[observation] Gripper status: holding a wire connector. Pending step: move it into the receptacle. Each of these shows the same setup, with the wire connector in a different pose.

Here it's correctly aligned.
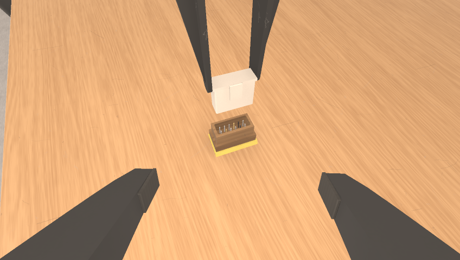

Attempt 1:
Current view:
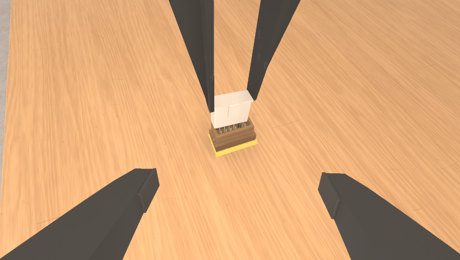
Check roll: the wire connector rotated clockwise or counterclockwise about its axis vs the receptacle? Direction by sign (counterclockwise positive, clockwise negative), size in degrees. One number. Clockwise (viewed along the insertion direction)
0
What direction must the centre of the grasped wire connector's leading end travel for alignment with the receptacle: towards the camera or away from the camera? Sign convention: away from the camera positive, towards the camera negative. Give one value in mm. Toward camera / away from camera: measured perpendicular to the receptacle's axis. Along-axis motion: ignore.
-0.3

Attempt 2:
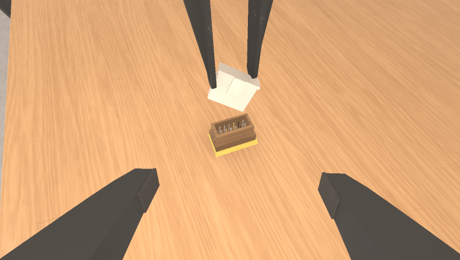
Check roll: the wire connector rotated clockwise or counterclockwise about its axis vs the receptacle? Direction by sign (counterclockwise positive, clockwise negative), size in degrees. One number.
-24
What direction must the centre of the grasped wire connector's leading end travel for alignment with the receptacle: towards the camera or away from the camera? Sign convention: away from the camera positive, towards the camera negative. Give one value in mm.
-2.2

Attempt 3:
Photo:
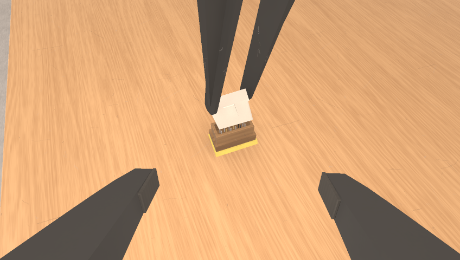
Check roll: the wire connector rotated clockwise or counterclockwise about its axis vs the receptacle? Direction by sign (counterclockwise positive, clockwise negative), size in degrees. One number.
-11
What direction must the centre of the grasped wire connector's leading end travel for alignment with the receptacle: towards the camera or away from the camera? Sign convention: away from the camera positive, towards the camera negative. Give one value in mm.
-0.6

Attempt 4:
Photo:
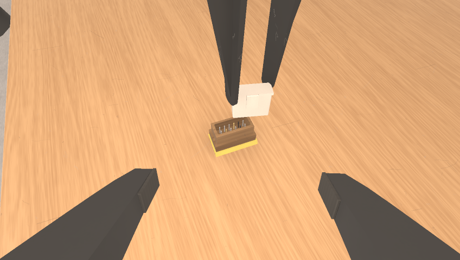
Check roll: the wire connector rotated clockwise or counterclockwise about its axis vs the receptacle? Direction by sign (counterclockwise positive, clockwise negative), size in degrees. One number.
-15
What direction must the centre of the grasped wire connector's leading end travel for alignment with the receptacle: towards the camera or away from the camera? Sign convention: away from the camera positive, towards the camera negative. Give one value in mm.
-6.1

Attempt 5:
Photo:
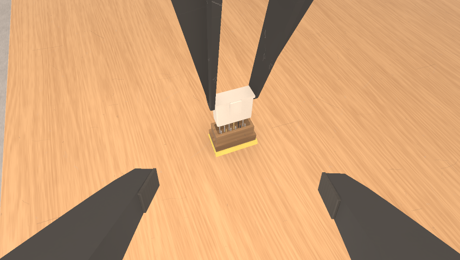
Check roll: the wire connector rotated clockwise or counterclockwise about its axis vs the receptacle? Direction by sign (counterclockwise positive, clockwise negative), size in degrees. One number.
0
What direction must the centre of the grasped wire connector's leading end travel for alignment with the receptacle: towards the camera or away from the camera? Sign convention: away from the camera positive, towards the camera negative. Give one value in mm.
0.0

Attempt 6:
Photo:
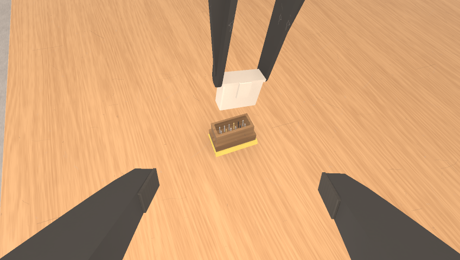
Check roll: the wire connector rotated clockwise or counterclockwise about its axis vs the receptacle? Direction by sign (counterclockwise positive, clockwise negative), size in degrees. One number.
0
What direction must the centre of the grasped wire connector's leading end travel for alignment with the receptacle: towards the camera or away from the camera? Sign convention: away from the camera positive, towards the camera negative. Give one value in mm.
-0.2

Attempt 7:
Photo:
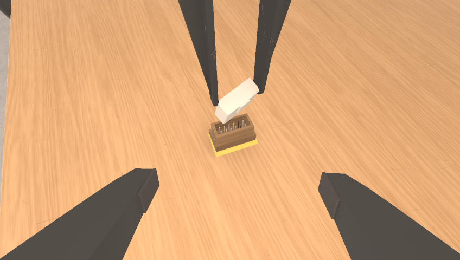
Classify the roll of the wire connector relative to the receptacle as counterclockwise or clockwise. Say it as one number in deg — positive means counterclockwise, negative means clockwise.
+23
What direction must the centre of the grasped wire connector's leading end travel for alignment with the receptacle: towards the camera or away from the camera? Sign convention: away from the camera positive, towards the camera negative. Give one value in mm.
-2.2
